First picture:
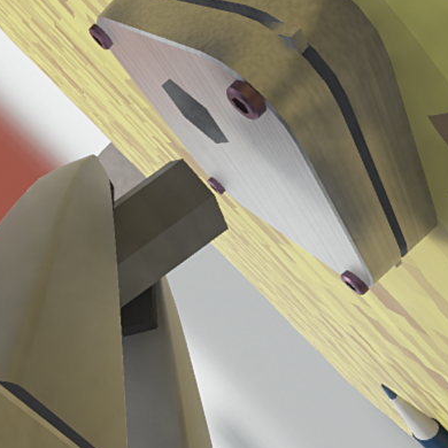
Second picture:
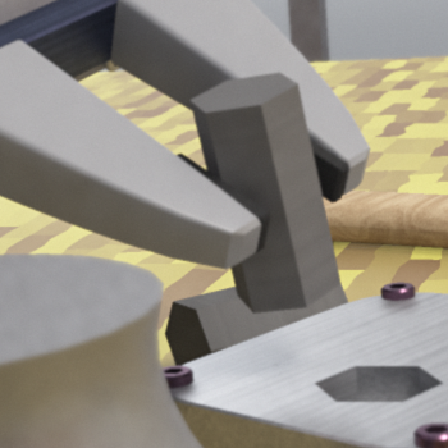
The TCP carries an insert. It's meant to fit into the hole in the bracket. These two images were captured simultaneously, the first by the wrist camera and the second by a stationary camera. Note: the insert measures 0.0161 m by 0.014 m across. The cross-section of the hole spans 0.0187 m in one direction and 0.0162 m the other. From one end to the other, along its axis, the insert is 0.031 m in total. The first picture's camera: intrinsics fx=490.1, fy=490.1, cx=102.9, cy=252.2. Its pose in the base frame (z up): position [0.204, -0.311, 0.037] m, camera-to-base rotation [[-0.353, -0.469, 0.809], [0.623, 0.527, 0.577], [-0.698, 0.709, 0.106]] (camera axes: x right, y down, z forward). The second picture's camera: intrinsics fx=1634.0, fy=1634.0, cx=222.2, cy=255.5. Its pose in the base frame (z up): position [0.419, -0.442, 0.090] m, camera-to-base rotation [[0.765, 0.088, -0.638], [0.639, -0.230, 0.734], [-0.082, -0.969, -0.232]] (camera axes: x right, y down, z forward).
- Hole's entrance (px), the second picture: (378, 383)
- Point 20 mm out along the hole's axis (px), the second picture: (369, 248)
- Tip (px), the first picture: (198, 193)
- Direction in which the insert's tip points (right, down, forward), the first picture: [0.81, -0.59, 0.02]
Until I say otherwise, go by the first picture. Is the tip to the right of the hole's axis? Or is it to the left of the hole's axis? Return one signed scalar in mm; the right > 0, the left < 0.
10.8
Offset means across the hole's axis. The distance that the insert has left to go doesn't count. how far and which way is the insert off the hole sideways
10.8 mm right
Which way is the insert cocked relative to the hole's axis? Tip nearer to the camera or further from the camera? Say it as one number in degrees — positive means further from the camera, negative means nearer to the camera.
7.4
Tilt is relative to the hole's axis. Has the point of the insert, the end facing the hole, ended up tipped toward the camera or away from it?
Away from it
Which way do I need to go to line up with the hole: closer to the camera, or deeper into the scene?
Deeper into the scene.
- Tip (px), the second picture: (288, 289)
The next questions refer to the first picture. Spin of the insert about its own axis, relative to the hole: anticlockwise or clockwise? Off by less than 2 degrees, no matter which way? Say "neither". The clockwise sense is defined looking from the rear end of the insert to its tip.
neither
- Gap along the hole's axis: 11.8 mm
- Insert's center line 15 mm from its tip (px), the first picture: (127, 245)
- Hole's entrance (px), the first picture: (194, 113)
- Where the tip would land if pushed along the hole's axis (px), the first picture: (248, 143)
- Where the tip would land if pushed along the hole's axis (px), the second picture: (294, 364)
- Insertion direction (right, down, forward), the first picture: [0.70, -0.71, -0.11]
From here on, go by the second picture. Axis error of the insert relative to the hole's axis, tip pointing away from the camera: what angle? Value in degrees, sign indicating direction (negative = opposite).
9.2
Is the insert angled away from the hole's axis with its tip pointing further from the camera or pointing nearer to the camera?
Further
